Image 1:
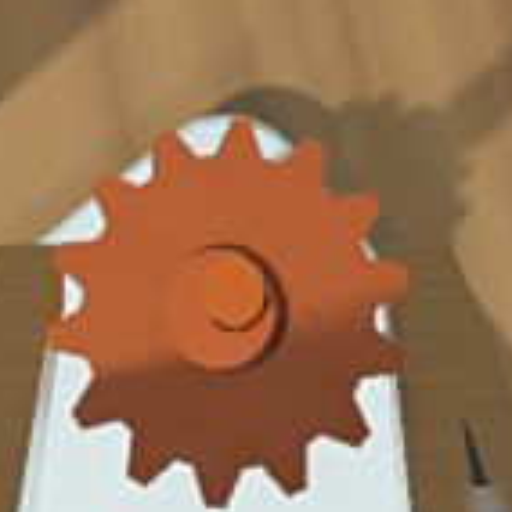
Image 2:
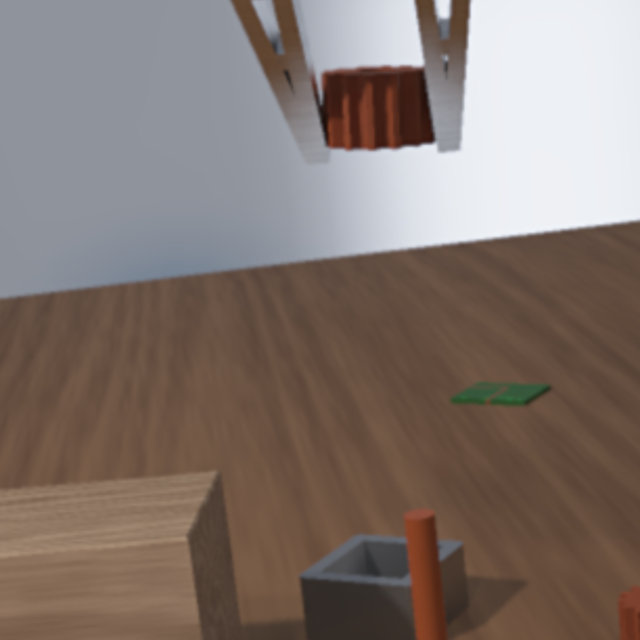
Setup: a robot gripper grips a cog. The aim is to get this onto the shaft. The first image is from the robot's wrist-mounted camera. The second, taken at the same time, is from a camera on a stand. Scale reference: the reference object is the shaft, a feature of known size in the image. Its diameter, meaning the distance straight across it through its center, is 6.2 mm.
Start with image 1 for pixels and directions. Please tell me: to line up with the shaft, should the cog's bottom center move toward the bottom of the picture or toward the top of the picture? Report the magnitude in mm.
2.7 mm up

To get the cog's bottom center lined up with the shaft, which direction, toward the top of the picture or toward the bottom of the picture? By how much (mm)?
2.7 mm up

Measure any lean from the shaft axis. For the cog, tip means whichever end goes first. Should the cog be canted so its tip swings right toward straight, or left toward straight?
Right

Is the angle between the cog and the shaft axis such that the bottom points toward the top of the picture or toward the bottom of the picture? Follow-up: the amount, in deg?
0.9° up

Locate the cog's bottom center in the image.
(219, 308)

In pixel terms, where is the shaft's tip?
(231, 290)

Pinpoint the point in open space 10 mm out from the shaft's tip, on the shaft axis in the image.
(230, 287)

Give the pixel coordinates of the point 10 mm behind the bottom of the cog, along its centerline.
(226, 308)

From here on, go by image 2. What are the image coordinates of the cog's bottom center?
(380, 143)

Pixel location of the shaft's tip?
(419, 514)

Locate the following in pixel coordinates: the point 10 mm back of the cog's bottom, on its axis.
(378, 89)

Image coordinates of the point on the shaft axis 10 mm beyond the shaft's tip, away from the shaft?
(414, 465)

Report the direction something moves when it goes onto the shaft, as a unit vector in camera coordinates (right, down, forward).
[0.09, 0.97, 0.23]

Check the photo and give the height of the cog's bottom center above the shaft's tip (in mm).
73.6

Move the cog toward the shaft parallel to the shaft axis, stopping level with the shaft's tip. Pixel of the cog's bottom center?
(419, 518)

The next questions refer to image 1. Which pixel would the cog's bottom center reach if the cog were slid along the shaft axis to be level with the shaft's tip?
(234, 321)
